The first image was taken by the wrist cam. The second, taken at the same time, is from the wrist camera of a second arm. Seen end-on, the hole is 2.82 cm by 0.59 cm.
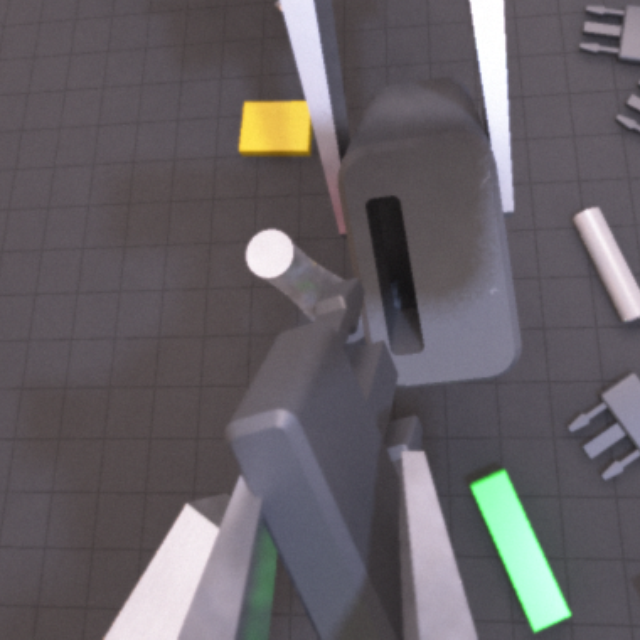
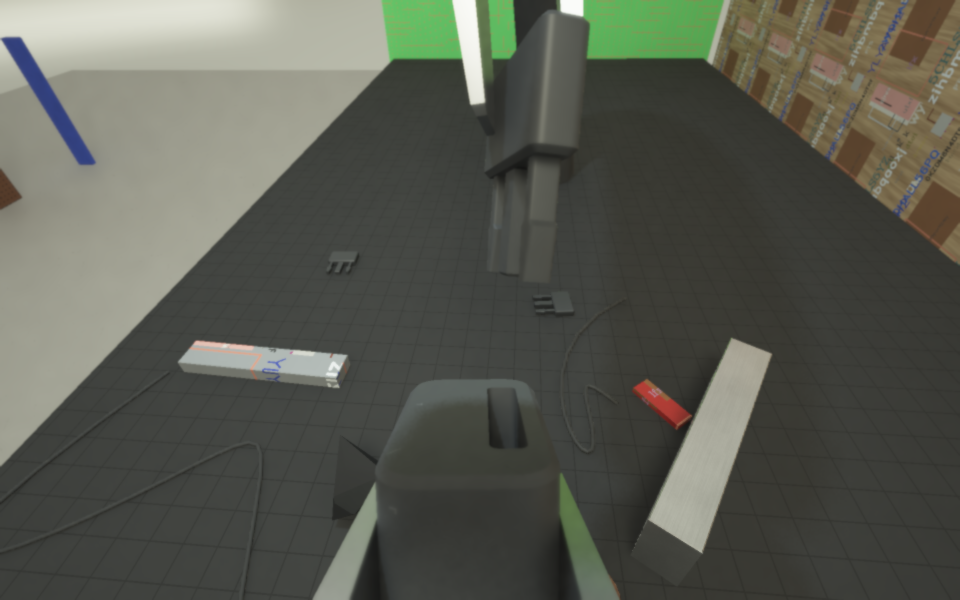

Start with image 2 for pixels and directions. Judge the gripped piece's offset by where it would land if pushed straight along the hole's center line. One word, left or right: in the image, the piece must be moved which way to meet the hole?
left

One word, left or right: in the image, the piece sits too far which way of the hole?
right

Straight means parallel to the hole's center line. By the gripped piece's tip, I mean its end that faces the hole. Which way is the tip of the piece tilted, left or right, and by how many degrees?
Left, 5 degrees

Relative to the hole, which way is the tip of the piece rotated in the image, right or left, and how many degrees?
Left, 5 degrees

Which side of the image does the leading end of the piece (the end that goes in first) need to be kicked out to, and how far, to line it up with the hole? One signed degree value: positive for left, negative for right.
-5°

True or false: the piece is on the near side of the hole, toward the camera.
False

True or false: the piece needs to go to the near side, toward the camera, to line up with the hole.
True
